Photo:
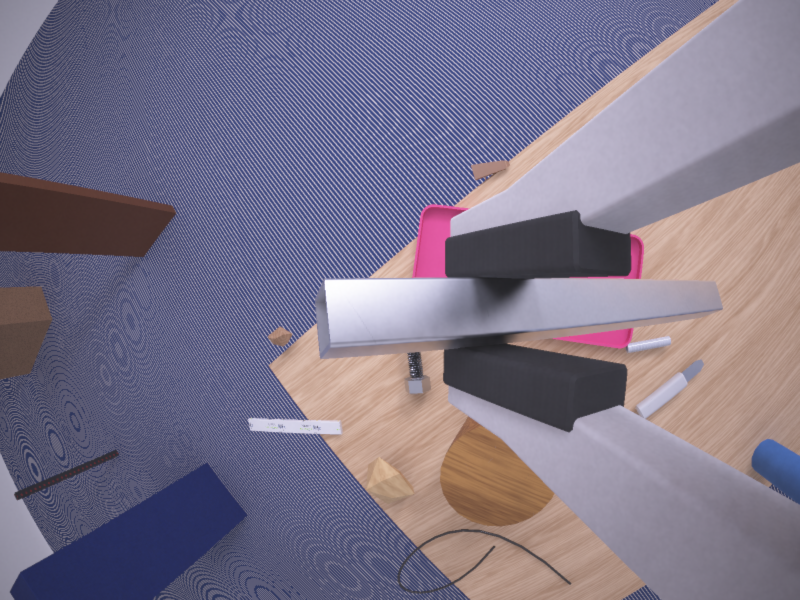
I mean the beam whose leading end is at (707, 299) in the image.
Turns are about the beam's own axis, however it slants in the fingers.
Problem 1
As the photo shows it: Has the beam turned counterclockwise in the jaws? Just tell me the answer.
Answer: Yes

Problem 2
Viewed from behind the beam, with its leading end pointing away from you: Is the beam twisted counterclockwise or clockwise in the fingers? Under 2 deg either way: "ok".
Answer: Counterclockwise

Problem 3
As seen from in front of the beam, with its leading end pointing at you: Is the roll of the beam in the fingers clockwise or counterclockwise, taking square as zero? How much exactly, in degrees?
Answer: Clockwise, 19.5 deg
